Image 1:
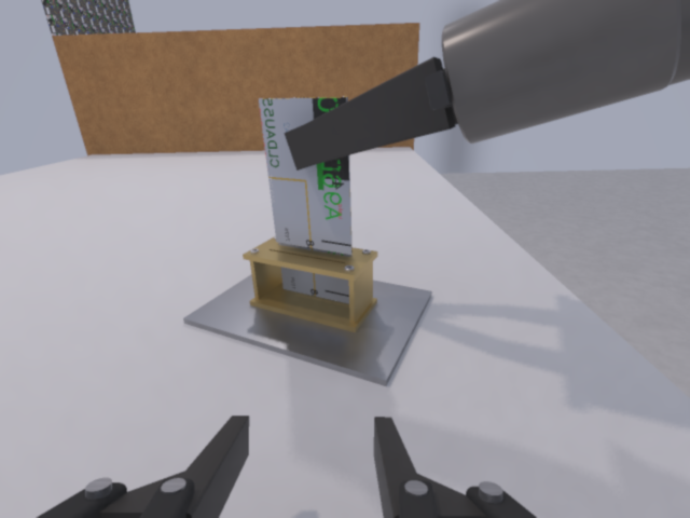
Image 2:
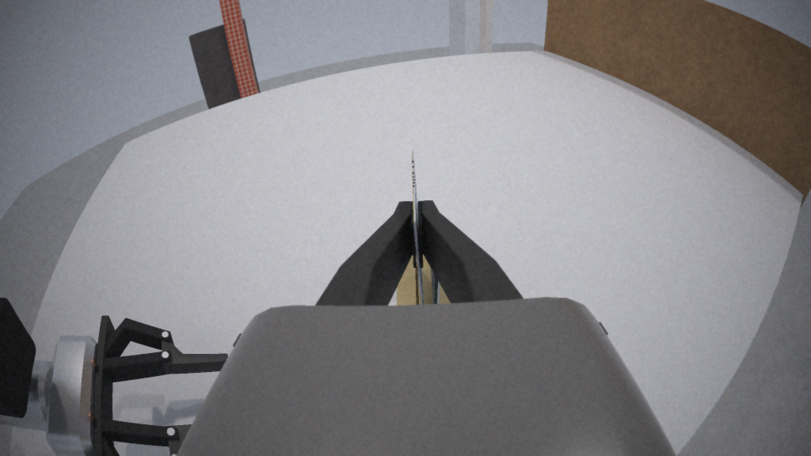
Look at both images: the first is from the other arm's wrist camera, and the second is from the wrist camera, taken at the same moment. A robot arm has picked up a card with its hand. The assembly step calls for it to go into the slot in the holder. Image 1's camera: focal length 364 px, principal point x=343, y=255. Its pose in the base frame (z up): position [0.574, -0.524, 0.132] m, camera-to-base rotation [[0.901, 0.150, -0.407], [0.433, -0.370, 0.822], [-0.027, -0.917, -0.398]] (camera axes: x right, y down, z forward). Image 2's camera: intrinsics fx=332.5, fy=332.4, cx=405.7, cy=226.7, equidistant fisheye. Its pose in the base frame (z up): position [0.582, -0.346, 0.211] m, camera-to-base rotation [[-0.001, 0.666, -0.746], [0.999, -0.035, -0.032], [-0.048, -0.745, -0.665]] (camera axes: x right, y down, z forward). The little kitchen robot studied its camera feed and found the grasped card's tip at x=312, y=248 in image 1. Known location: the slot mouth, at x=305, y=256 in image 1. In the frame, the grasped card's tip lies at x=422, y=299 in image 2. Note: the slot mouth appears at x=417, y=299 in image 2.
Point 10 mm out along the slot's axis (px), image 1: x=304, y=241
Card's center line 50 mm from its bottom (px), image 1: x=306, y=167
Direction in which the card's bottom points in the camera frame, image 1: [0.04, 0.90, 0.43]
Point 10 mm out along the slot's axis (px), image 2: x=417, y=289
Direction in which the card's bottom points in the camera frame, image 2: [0.08, 0.74, 0.67]
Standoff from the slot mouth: 5 mm
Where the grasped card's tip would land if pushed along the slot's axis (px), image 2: x=422, y=303
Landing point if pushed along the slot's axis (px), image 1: x=313, y=255

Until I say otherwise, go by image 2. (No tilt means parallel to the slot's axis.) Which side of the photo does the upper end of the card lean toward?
The left.

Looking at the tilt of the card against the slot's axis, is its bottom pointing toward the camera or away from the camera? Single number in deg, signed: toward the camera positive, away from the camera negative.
0

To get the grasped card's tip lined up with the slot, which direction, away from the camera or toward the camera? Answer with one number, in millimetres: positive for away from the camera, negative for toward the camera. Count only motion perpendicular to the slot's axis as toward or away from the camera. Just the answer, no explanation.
4

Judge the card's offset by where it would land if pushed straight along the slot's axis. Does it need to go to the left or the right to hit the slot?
left

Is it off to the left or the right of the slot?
right
